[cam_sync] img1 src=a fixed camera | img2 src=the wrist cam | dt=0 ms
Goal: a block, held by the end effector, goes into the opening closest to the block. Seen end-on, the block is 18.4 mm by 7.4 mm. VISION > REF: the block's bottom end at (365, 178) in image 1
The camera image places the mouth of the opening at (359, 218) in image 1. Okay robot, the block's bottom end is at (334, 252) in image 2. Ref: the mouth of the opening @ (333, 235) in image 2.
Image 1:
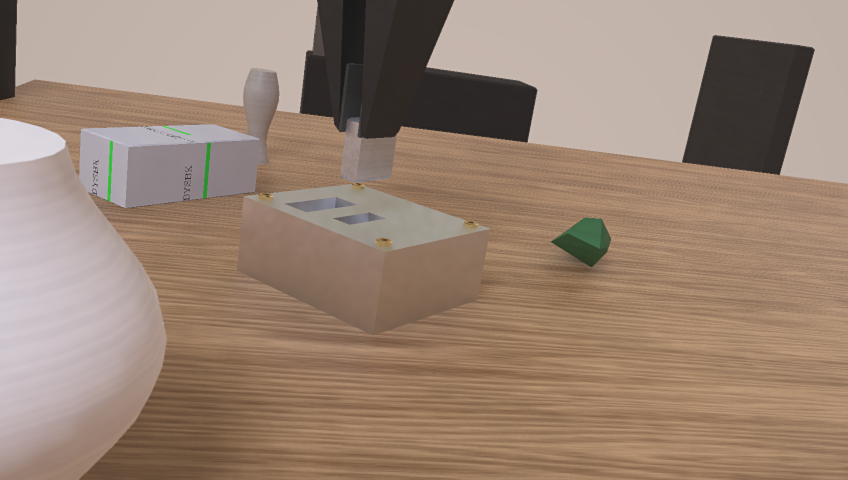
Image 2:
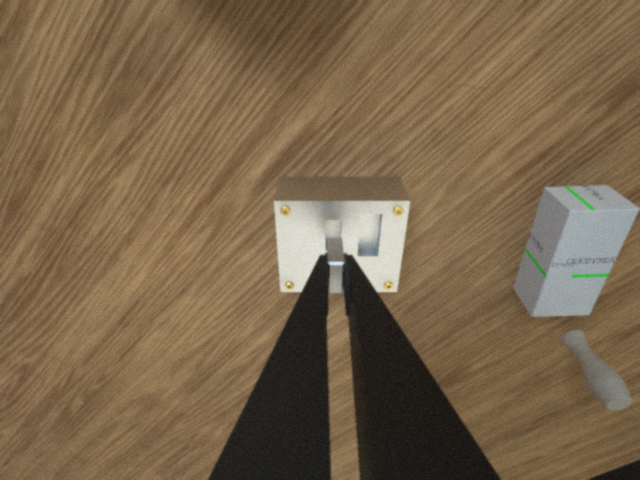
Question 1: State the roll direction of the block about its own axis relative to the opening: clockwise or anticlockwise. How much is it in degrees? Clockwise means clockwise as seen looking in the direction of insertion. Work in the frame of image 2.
0°
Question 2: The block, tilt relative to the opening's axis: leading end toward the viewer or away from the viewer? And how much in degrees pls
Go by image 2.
0°
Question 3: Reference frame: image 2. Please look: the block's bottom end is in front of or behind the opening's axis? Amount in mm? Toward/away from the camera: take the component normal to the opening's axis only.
0 mm
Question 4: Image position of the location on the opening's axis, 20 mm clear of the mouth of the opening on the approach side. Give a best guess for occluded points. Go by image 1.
(367, 163)
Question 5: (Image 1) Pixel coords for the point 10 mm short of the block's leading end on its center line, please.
(369, 150)
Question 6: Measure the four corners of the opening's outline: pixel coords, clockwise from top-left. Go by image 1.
(332, 218), (369, 212), (386, 218), (349, 224)
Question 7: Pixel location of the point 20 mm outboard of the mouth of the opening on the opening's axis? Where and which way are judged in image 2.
(334, 258)
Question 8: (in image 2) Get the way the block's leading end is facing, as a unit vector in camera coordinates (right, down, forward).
[0.00, -0.55, 0.84]
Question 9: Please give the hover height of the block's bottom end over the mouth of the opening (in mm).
14 mm
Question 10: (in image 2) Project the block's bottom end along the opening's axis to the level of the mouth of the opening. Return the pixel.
(333, 236)
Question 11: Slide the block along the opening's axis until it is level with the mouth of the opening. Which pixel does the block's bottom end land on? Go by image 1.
(360, 218)
